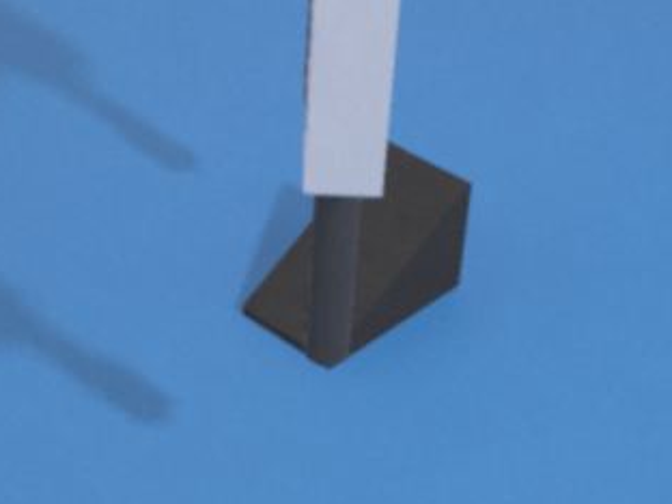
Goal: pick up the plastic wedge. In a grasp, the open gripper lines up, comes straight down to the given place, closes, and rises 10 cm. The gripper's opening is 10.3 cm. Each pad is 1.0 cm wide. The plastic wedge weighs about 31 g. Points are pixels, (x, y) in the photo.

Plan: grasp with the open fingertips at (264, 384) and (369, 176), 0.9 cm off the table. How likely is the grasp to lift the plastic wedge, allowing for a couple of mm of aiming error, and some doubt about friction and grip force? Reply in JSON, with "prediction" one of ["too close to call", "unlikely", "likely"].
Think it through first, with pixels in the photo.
Way in: clear.
The fingers overlap it by 2.3 cm from their tips.
They meet a corner or a slope.
That's too steep for friction to hold.
Answer: {"prediction": "unlikely"}
